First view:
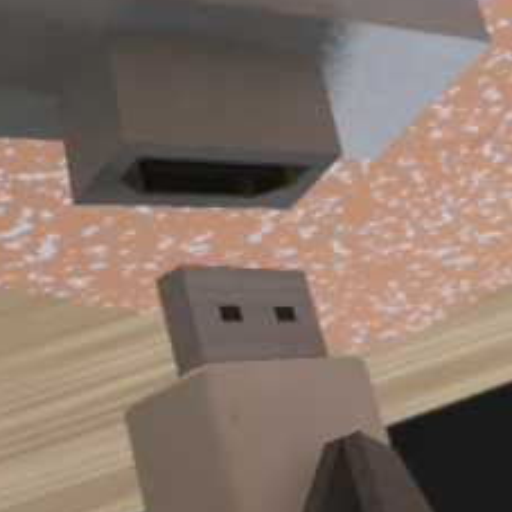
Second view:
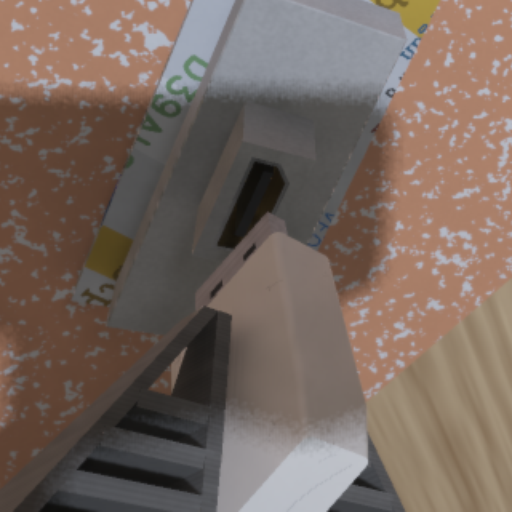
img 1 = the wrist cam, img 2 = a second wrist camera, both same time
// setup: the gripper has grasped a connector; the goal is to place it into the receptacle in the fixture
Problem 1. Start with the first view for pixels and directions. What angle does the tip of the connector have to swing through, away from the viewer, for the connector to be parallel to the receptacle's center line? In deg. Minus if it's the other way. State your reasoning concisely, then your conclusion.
If it were straight, the connector would be seen about 66° from end-on
It's seen about 72° from end-on
Its tail end leans 72 - 66 = 6° away from the viewer, so its tip points toward the viewer
Answer: 6
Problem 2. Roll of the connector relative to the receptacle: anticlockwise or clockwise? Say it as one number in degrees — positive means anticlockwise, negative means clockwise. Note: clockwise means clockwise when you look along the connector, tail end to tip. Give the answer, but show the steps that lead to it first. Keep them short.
Across its tip, its midline runs from [205, 289] to [246, 266]
Matched to the receptacle, that would run from [212, 288] to [238, 266]
So it's rolled about 18° clockwise
Answer: -18
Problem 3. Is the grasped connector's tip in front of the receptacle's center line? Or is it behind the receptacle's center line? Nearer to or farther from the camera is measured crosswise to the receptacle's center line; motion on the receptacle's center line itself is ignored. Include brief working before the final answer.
The first view: tip at [225, 277], receptacle at [214, 178]
The second view: tip at [245, 258], receptacle at [253, 208]
Let g be the gap along the axis, d the offset away from the first view's camera, and s the offset to the right in the first view
s ≈ -0.7 mm
In the first view it looks 8.4 mm out along the axis: 0.88 g + 0.47 d = 8.4
In the second view it looks -0.7 mm across the axis (right is positive): 0.98 d - 0.21 s = -0.7
Solving: g = 10.0 mm, d = -0.9 mm
Answer: In front
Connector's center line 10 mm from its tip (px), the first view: [255, 391]
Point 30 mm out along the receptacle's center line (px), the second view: [246, 368]
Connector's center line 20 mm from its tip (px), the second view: [258, 362]
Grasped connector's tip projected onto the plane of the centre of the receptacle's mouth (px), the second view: [248, 213]
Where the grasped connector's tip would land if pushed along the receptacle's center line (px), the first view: [205, 175]
